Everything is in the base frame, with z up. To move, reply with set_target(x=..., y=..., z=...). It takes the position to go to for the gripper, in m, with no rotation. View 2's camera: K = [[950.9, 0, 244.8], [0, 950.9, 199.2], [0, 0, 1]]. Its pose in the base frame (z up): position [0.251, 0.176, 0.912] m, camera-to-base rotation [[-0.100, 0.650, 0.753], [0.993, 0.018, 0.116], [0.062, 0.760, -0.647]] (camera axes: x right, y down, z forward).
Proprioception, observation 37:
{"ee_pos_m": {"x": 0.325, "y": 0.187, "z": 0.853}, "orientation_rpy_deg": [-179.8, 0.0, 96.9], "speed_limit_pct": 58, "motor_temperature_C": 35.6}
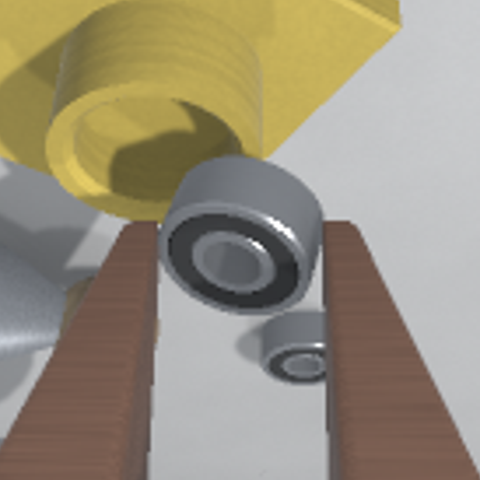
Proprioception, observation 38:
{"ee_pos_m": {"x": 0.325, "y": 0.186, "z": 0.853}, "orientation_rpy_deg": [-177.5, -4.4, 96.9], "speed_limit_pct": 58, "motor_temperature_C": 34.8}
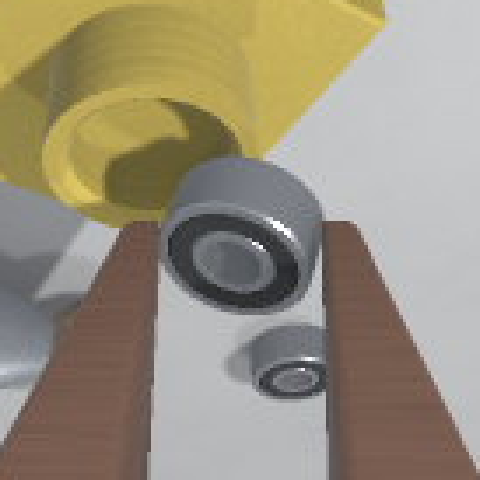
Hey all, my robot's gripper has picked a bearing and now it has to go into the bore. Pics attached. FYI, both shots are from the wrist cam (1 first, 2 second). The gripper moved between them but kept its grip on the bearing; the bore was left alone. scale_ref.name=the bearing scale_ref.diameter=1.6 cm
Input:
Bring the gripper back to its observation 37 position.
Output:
set_target(x=0.325, y=0.187, z=0.853)
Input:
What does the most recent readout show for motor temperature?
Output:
34.8 C
